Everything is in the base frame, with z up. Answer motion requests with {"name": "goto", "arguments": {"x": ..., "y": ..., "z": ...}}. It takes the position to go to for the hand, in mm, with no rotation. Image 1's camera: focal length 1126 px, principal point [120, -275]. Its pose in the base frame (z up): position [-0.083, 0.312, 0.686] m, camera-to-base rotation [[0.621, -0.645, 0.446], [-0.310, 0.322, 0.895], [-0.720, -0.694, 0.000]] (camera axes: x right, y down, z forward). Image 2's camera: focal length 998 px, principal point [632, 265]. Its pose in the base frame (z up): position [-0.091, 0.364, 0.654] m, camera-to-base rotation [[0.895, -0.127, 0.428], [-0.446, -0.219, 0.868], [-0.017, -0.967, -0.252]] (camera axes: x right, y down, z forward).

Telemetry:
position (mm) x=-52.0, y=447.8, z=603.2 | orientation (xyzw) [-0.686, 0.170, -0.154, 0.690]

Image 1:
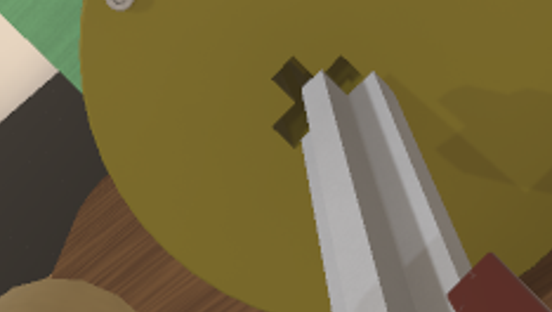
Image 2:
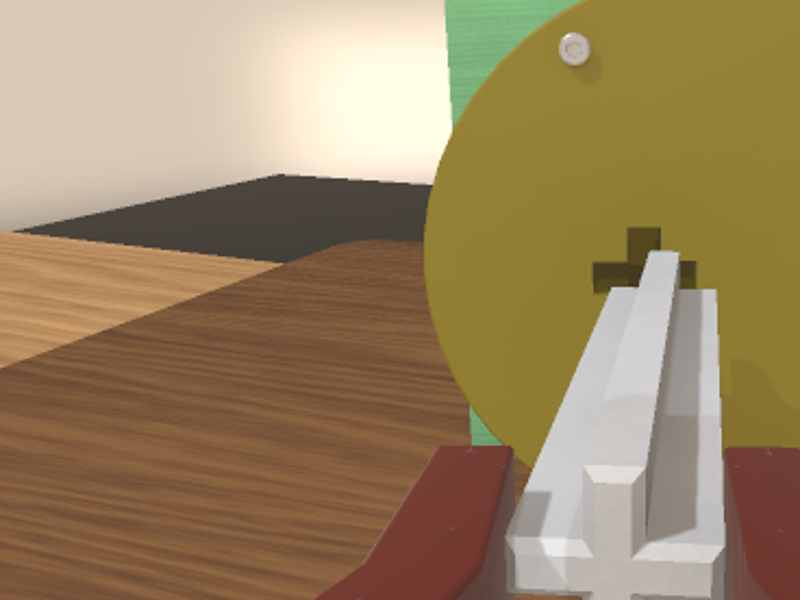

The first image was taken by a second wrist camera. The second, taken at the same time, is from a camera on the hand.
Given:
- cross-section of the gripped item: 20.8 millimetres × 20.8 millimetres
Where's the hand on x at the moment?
-52.0
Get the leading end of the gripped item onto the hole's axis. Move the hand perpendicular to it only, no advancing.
{"name": "goto", "arguments": {"x": -55.4, "y": 449.5, "z": 605.0}}
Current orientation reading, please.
[-0.686, 0.170, -0.154, 0.690]
